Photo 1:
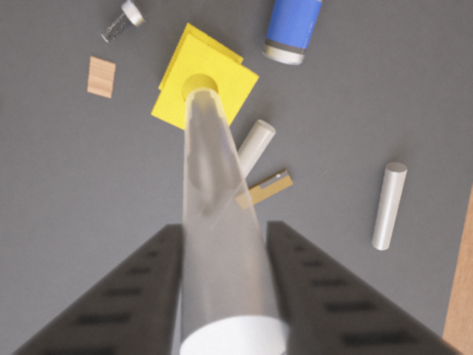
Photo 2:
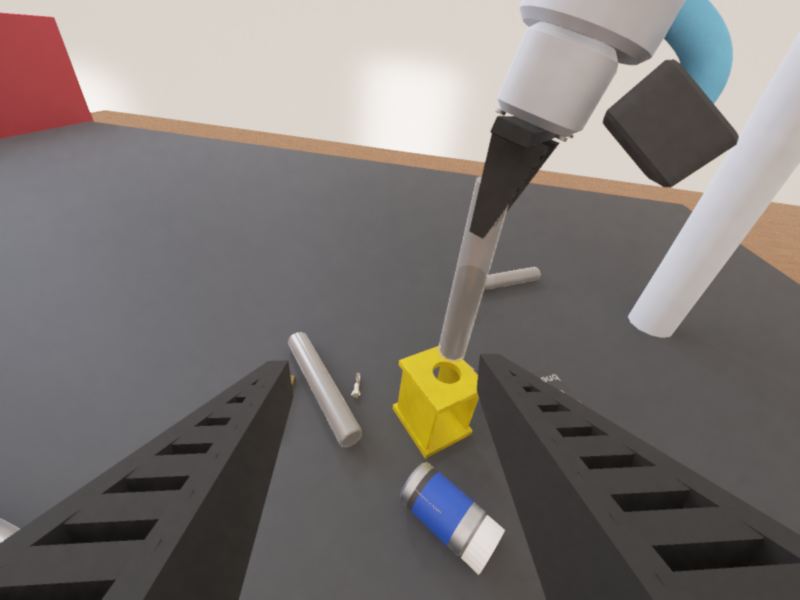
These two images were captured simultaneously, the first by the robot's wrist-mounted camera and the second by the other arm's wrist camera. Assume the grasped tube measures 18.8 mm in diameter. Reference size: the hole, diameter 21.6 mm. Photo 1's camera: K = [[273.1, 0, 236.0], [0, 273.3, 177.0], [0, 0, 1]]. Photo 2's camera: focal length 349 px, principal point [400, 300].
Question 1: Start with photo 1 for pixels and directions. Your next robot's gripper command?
It's lined up and straight, so slide it straight in.
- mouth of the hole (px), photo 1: [200, 92]
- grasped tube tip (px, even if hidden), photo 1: [203, 104]
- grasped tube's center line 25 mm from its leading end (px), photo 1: [206, 123]
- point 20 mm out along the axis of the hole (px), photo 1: [202, 103]
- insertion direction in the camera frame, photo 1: [-0.15, -0.55, 0.82]
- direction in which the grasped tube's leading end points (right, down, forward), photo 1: [-0.15, -0.56, 0.82]
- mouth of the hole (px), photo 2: [446, 372]
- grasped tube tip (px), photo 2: [451, 353]
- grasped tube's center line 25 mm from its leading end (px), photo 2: [458, 326]
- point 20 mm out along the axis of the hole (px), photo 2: [452, 352]
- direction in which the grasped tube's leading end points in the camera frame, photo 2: [-0.10, 0.80, 0.59]
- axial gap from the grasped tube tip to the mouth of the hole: 20 mm
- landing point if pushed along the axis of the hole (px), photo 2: [445, 372]
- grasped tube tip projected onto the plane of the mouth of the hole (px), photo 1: [201, 93]

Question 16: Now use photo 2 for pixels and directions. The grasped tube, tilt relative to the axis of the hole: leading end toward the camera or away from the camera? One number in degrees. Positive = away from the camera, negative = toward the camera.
0
